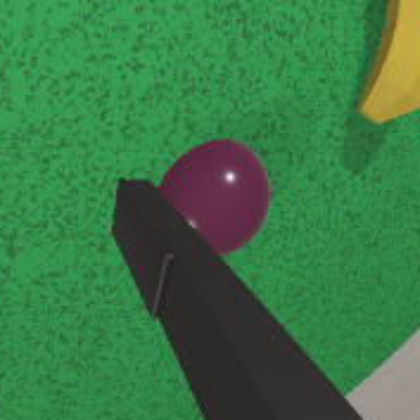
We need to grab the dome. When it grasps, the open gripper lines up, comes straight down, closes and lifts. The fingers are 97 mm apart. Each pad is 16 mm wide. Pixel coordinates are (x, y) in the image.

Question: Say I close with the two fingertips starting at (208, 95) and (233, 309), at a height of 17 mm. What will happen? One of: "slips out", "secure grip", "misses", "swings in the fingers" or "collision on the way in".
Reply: slips out
